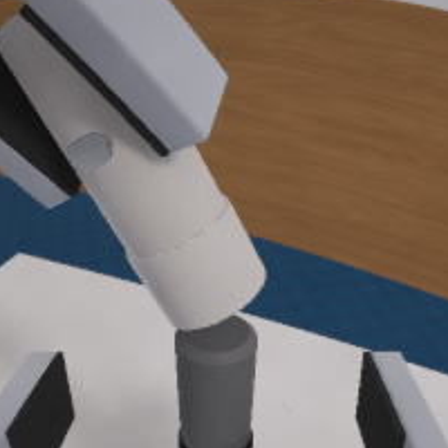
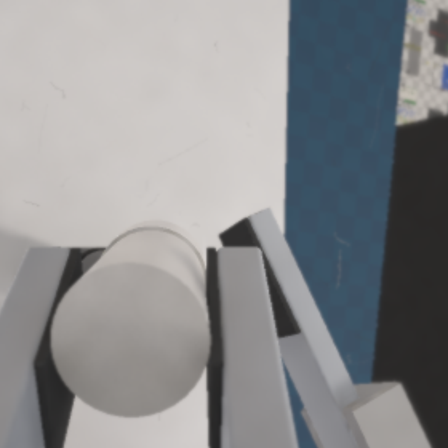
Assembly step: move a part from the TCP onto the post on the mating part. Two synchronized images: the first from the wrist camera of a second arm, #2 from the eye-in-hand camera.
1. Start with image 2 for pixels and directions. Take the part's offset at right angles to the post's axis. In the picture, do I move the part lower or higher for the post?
Move it lower in the picture.
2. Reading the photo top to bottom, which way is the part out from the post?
Toward the top
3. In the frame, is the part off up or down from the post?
up
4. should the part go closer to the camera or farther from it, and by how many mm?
farther from the camera, 3 mm
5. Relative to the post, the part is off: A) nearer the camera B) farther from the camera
A
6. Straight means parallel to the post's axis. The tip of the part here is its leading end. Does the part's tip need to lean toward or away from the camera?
It needs to lean toward the camera.
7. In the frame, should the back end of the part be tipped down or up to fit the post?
up
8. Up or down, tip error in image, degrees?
Up 9.1°
